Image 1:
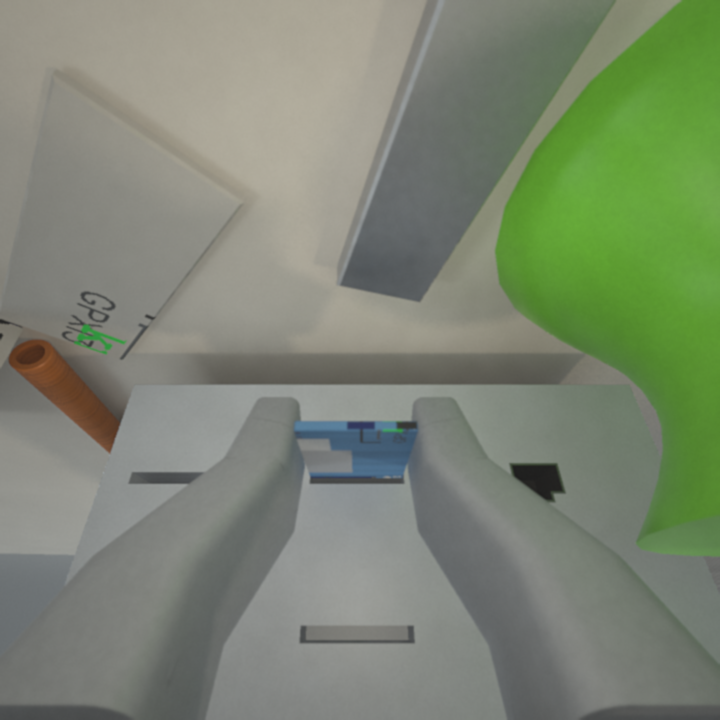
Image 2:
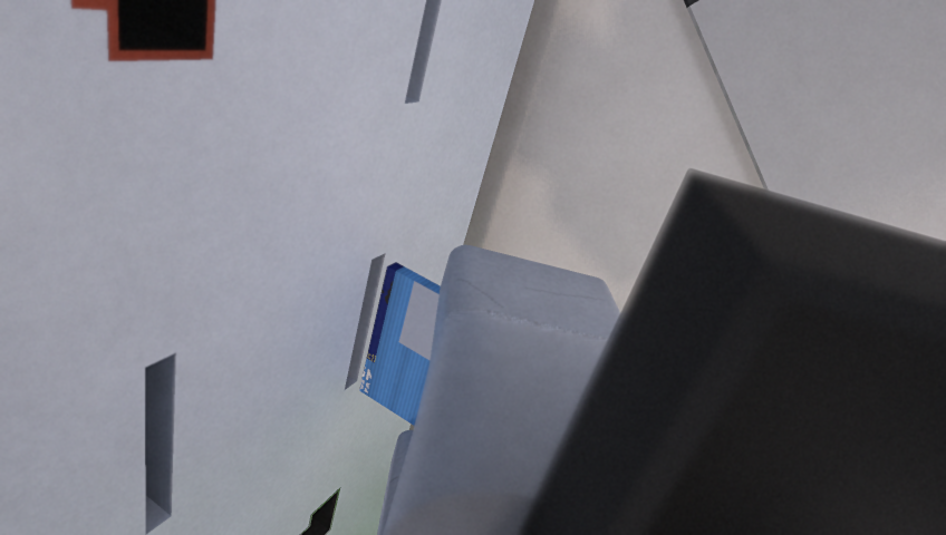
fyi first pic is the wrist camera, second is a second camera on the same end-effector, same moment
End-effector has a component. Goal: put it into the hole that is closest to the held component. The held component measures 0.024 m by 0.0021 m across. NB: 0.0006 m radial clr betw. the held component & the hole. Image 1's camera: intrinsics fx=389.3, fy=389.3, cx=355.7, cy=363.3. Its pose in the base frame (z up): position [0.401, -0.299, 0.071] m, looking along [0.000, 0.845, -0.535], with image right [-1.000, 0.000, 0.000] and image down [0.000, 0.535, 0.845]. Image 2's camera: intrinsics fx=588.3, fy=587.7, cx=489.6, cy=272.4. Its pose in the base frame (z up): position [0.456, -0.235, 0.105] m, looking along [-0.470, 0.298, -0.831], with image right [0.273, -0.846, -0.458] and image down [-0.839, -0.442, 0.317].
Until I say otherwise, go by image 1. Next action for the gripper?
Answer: It's lined up and straight, so guide it straight in.
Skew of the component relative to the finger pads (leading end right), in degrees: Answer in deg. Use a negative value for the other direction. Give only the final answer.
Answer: 0.1
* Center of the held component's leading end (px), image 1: (356,474)
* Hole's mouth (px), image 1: (356,478)
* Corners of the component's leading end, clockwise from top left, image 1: (311,470), (401,470), (402,478), (310,478)
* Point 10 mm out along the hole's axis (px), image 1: (357,466)
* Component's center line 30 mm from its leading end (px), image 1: (356,429)
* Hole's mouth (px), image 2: (363,325)
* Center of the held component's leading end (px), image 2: (375,329)
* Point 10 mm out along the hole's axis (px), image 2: (415,356)
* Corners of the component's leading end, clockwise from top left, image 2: (386,265), (395,261), (366,384), (358,390)
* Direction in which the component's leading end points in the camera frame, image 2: [-0.85, -0.44, 0.30]
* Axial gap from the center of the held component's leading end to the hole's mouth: 2.0 mm
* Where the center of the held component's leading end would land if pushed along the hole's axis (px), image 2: (365,323)
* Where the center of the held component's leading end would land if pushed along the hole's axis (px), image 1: (356,476)
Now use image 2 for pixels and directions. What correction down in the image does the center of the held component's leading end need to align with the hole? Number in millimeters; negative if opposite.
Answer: 0.4
